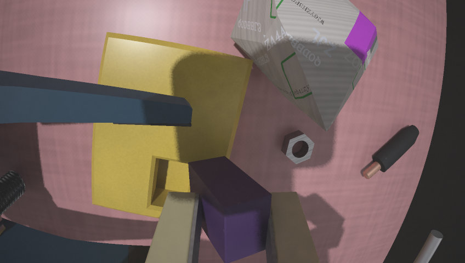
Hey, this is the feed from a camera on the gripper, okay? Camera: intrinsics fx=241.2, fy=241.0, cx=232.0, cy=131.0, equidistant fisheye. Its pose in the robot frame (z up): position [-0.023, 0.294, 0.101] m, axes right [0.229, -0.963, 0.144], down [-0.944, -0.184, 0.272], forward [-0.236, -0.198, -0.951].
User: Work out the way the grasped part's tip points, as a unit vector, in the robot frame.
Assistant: [-0.06, 0.30, -0.95]

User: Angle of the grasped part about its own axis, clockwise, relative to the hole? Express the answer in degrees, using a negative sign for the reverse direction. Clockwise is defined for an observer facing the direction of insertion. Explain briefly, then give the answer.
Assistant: Across its tip, its midline runs from (189, 187) to (224, 180)
Matched to the hole, that would run from (189, 183) to (224, 183)
So it's rolled about 13° counterclockwise
So: -13

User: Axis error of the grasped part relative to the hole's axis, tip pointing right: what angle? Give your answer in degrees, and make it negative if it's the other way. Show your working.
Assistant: Tip at (207, 183)
20 mm back along its center line: (233, 214)
If it were straight, that would be at (211, 217)
The difference has a component of 22.1 px right
At about 3.58 px/mm, that's 22.1 / 3.58 = 6.2 mm
Its rear end leans asin(6.2 / 20) = 18° that way, so its tip points left
So: -18

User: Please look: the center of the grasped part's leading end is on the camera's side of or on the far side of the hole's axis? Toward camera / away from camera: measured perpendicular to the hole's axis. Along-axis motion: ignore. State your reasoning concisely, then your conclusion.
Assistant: Tip at (207, 183), hole at (171, 187)
Gap along the axis ≈ 6.0 mm
Pushed straight in, it lands at (206, 176)
Its miss has a component of 13.6 px towards the camera
Scale that way ≈ 2.36 px/mm
Offset = 13.6 / 2.36 = 5.8 mm
So: Camera's side

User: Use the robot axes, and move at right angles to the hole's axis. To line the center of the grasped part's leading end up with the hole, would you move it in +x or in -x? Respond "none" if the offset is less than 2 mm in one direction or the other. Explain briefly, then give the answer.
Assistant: Move right ≈ -13.0 mm, along [0.12, -0.99, 0.00]
Move away from the camera ≈ 5.8 mm, along [-0.99, -0.12, 0.00]
x: -13.0 × 0.12 + 5.8 × -0.99 = -7.3 mm
So: -x

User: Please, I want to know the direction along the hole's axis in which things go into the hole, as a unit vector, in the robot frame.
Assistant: [0.00, 0.00, -1.00]

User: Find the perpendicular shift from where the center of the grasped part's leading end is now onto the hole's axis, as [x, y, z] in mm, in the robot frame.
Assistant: [-7.3, 12.2, 0.0]
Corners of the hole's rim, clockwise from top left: (155, 159), (195, 166), (186, 212), (150, 206)
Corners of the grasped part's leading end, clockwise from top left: (187, 161), (224, 155), (224, 202), (191, 210)
